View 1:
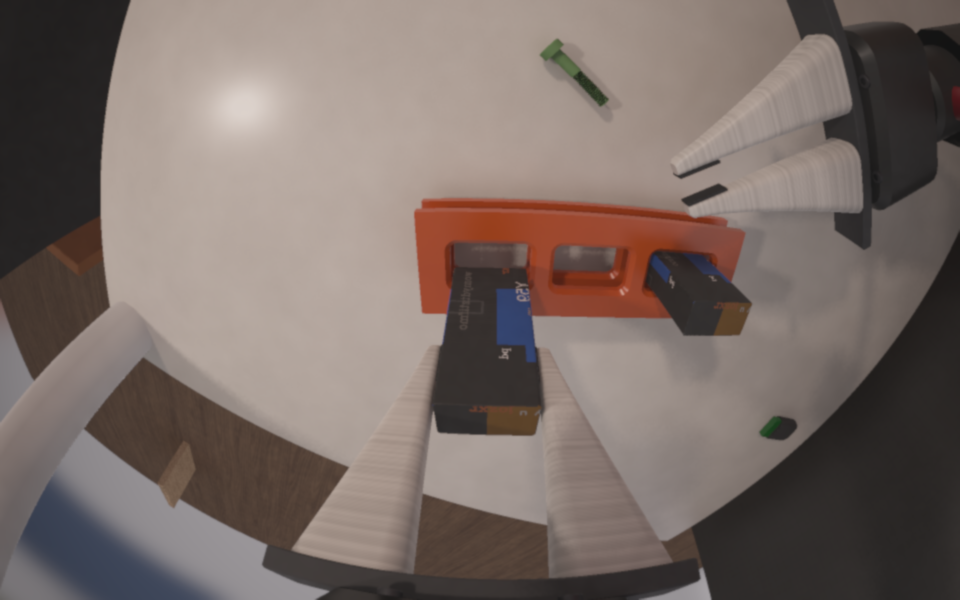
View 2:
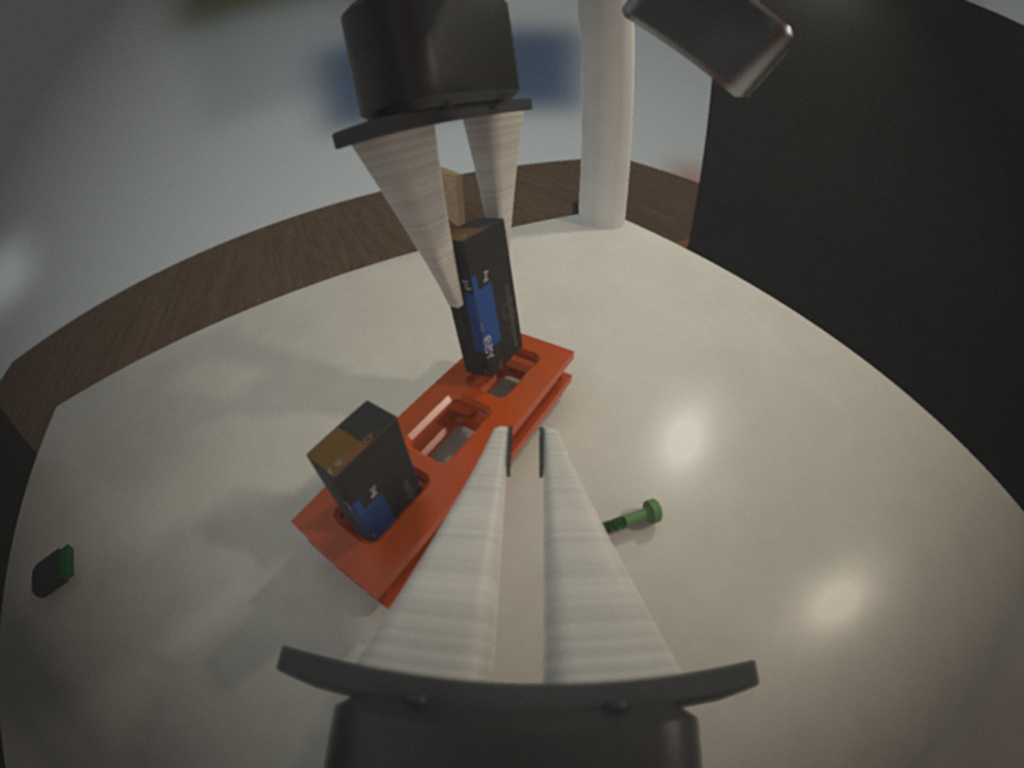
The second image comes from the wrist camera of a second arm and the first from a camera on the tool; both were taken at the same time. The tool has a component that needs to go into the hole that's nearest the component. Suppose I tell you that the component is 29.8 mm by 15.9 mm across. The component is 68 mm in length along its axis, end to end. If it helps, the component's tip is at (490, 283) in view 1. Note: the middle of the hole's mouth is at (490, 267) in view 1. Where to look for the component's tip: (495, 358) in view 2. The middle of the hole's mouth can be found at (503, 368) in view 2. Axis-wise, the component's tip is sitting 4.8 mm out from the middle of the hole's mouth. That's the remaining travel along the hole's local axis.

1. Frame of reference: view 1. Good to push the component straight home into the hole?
Not yet. Tilt the component's back end 8° to the near side, pivoting on its tip. Shift the component 0.0050 m to the near side. Then slide it straight in.
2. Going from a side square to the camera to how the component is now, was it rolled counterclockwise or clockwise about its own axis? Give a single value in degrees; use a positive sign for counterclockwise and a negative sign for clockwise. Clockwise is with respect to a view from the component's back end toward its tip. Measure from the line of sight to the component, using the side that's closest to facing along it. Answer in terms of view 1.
0
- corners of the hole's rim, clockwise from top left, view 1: (448, 244), (532, 245), (529, 289), (450, 288)
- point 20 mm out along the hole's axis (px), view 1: (489, 290)
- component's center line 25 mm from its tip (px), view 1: (489, 322)
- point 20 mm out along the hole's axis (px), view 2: (502, 336)
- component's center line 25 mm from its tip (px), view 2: (486, 314)
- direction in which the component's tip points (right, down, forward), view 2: [0.13, 0.78, 0.62]
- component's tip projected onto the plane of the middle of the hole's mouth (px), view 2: (495, 365)
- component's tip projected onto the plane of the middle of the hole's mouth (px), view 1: (490, 278)
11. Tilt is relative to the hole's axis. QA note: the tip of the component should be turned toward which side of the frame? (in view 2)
Left
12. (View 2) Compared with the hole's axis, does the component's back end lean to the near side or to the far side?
far side
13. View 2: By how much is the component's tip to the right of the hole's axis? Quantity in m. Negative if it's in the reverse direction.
-0.0041
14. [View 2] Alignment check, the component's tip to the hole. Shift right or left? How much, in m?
0.0041 m right
